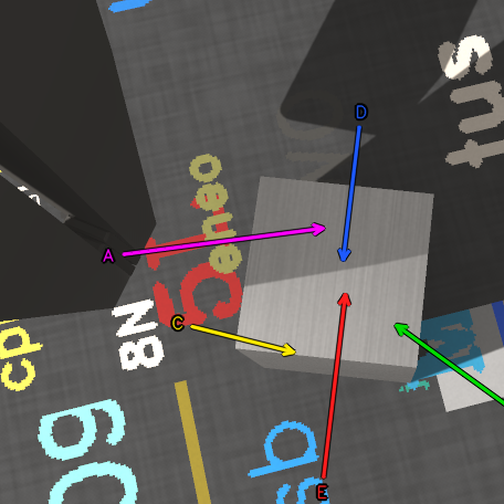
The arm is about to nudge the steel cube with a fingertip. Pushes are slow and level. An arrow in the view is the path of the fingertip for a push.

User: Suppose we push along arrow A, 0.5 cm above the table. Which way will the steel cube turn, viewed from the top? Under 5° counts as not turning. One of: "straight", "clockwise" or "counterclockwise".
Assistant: clockwise
